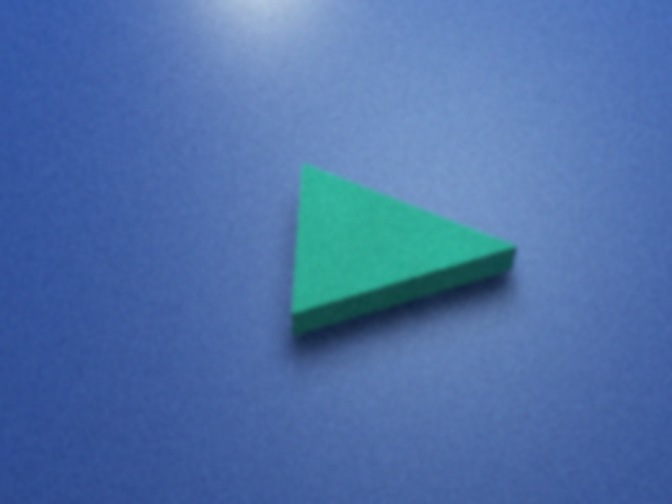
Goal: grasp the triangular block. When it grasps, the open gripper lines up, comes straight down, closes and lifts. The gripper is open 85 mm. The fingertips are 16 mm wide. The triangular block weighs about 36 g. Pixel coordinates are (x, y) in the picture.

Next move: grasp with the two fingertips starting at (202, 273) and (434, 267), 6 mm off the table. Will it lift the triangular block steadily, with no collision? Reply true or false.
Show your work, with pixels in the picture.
Way in: a finger hits the triangular block at (438, 270).
Answer: false
